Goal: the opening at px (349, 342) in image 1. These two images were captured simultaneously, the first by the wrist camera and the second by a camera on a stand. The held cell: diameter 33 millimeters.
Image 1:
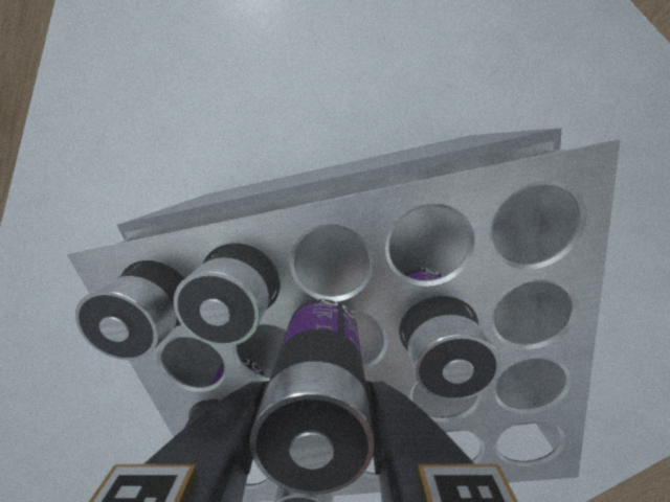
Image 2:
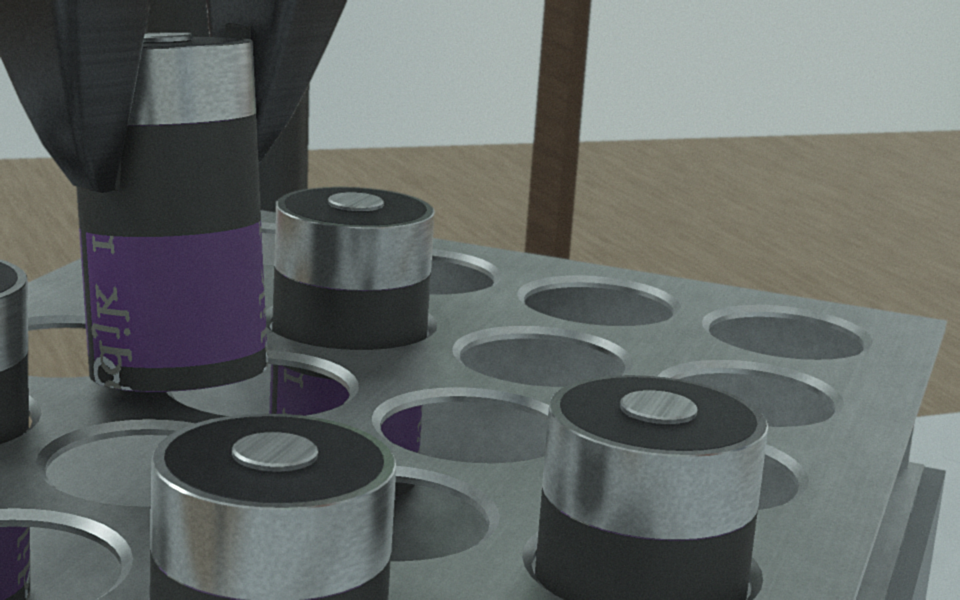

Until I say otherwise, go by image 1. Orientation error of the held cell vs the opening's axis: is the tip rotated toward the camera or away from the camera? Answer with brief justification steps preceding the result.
Tip at [322, 330]
50 mm back along its center line: [315, 414]
If it were straight, that would be at [308, 431]
The difference has a component of 16.0 px toward the camera
At about 2.34 px/mm, that's 16.0 / 2.34 = 6.8 mm
Its back end leans asin(6.8 / 50) = 8° that way, so its tip points away from the camera
Answer: Away
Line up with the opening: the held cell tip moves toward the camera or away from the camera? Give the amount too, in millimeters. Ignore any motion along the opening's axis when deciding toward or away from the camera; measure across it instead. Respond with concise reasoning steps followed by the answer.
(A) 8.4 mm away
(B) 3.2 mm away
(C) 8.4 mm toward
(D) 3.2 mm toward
Image 1: tip at [322, 330], opening at [349, 342]
Image 2: tip at [179, 371], opening at [261, 382]
Let g be the gap along the axis, d the offset away from image 1's camera, and s the offset to the right in image 1
s ≈ -13.5 mm
In image 1 it looks -5.1 mm out along the axis: 0.63 g + 0.78 d + 0.06 s = -5.1
In image 2 it looks 1.7 mm out along the axis: 0.94 g - 0.23 d + 0.27 s = 1.7
Solving: g = 3.6 mm, d = -8.4 mm
Answer: A
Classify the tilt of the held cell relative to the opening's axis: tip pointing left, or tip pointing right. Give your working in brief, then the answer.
Tip at [322, 330]
50 mm back along its center line: [315, 414]
If it were straight, that would be at [308, 431]
The difference has a component of 6.3 px right
At about 3.28 px/mm, that's 6.3 / 3.28 = 1.9 mm
Its back end leans asin(1.9 / 50) = 2° that way, so its tip points left
Answer: Left
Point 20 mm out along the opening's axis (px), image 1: [349, 373]
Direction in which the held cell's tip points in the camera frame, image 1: [0.00, -0.23, 0.97]
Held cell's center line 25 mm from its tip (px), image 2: [171, 239]
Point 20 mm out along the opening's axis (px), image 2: [264, 282]
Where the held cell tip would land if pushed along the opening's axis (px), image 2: [179, 389]
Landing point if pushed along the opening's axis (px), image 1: [323, 326]
